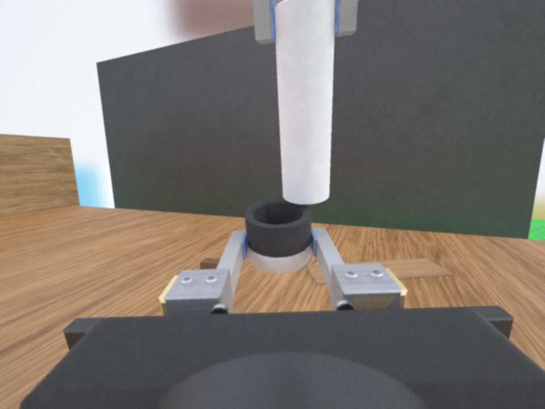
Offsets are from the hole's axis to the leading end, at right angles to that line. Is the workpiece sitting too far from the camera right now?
Yes

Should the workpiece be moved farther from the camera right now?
No

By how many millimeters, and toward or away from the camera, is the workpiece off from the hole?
15.0 mm away from the camera.

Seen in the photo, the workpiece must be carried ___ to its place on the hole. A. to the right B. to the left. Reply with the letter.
B
